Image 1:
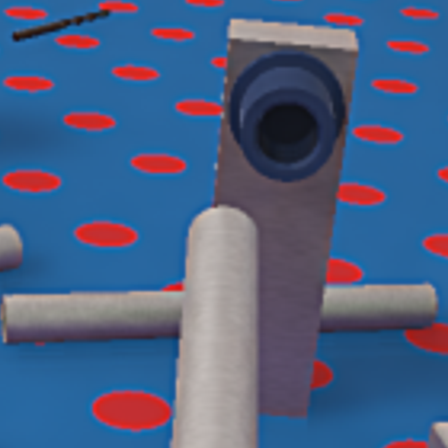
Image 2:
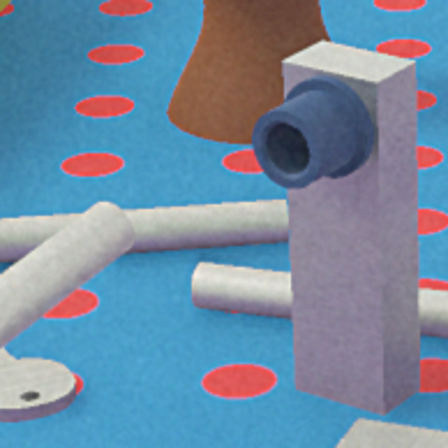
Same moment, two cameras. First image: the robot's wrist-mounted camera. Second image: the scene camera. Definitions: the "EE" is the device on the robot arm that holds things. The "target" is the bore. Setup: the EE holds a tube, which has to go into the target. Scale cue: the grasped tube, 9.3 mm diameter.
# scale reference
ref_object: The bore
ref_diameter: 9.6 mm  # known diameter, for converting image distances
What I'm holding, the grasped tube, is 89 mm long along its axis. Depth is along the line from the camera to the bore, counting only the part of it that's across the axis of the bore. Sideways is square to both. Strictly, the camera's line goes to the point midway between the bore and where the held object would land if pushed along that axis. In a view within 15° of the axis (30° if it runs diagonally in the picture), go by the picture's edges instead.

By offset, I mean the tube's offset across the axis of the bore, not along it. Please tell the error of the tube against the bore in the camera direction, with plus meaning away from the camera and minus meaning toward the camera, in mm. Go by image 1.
+1.7 mm
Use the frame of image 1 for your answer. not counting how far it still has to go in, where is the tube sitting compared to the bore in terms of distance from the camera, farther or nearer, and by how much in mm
farther, 1.7 mm
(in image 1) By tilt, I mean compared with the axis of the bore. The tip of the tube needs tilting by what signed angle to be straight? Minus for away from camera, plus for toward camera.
-8°
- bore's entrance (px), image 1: (288, 135)
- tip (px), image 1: (223, 238)
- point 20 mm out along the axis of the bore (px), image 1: (290, 180)
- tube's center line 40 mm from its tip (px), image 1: (215, 419)
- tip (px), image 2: (112, 226)
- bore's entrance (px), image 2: (285, 150)
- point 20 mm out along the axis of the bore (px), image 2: (217, 188)
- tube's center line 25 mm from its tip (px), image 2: (16, 299)
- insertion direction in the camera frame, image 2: [0.50, -0.36, 0.79]
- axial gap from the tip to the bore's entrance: 37.2 mm
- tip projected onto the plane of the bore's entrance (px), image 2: (245, 154)
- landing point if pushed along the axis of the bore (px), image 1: (227, 147)
